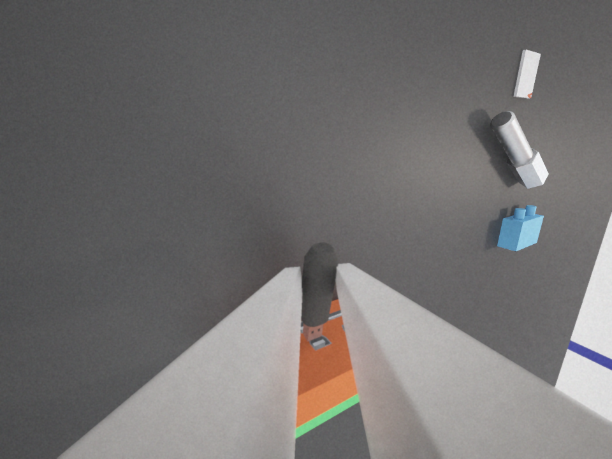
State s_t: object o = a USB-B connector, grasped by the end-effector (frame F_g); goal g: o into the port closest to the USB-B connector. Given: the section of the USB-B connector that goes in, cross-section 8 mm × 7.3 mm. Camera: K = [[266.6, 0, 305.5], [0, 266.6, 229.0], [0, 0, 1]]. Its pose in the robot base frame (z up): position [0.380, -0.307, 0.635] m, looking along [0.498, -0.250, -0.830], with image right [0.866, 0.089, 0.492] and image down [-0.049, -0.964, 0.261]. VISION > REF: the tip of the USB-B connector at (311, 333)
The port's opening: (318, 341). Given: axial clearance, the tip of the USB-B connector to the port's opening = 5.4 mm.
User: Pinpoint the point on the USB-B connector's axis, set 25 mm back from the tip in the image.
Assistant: (316, 295)
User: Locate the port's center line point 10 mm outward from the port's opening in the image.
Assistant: (319, 324)
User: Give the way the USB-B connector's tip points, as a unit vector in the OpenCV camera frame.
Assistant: [-0.09, 0.88, 0.47]
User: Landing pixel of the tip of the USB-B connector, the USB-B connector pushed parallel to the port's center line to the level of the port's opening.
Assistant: (310, 342)
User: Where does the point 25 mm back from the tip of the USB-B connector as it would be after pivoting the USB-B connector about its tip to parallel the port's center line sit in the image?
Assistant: (311, 289)
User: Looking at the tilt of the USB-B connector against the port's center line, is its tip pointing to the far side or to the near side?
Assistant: far side
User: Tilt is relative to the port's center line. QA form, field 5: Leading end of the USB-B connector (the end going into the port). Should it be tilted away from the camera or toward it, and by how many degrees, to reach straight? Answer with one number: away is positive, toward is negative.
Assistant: -10°
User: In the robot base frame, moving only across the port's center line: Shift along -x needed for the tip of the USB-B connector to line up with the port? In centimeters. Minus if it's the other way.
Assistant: -0.40
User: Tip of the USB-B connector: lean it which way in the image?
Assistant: Right
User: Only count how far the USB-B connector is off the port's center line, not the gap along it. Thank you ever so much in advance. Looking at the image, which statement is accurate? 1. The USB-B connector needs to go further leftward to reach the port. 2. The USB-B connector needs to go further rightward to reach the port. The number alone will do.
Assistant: 2
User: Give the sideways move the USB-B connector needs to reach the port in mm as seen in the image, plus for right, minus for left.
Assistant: +4.1 mm
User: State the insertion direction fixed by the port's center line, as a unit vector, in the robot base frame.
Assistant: [0.10, -0.99, 0.00]
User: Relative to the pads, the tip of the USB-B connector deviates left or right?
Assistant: left
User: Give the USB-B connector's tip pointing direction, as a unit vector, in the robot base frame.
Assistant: [0.11, -0.97, -0.20]
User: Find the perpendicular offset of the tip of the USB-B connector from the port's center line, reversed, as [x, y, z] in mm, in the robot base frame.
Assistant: [4.0, 0.4, 1.3]
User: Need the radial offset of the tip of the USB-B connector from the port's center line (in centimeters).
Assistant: 0.42
